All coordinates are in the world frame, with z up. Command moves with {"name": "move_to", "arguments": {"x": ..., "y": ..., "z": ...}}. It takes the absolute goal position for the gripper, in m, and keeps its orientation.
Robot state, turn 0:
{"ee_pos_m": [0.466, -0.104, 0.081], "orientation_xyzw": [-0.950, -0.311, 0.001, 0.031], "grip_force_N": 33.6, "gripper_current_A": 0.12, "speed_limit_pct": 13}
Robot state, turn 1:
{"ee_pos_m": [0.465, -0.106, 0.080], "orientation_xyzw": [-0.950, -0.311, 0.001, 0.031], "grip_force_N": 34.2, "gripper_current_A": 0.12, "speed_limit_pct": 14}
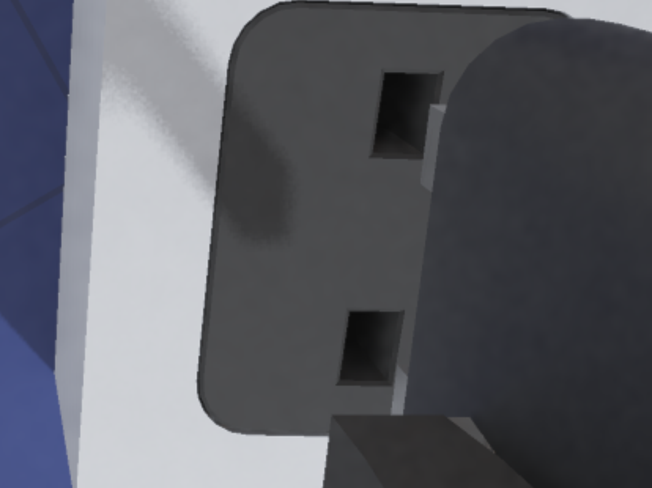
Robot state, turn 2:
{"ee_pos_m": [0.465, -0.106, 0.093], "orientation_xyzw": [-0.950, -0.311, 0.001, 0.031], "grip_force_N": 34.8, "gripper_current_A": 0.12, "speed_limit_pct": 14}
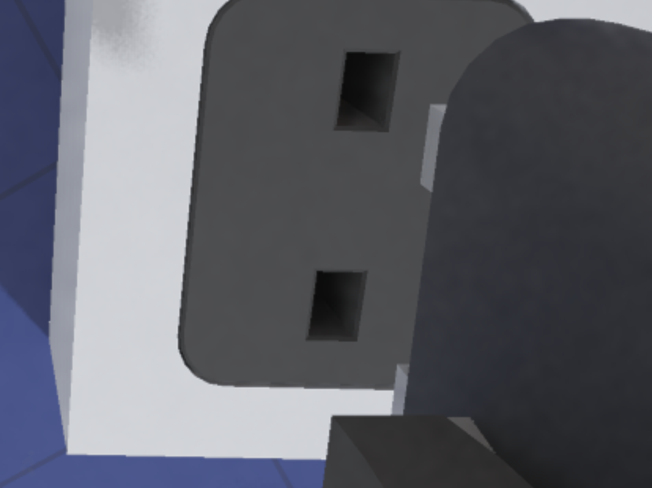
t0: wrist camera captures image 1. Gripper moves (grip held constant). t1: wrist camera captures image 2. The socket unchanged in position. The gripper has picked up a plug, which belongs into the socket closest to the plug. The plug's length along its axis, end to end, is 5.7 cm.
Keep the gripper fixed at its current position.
{"name": "move_to", "arguments": {"x": 0.465, "y": -0.106, "z": 0.093}}
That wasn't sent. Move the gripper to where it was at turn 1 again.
{"name": "move_to", "arguments": {"x": 0.465, "y": -0.106, "z": 0.080}}
